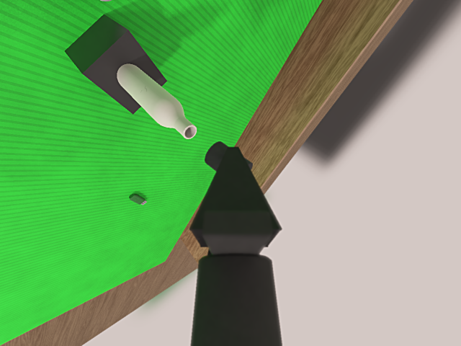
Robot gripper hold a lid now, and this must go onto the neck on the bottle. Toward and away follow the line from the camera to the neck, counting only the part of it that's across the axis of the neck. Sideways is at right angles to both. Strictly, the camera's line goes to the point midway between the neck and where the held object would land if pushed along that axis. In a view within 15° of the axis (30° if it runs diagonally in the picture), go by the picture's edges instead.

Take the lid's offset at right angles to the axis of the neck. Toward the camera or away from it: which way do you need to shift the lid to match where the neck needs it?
Away

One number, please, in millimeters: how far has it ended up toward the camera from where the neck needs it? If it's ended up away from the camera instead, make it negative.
+8.8 mm
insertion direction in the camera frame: [-0.66, -0.62, 0.43]
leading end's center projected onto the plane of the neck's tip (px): [184, 125]

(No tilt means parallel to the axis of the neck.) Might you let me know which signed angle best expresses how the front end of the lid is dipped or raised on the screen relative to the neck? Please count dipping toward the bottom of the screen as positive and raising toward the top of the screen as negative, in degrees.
+6°

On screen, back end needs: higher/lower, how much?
Lower, 6°
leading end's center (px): [213, 152]
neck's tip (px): [190, 132]
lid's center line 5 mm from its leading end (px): [219, 156]
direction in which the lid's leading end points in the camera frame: [-0.76, -0.57, 0.31]
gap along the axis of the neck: 0.0354 m

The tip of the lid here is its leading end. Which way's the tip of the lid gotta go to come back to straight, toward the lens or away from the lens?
Away

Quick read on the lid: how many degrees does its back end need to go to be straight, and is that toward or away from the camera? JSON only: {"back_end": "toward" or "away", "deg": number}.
{"back_end": "toward", "deg": 7}
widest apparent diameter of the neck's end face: 16 px
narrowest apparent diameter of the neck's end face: 11 px
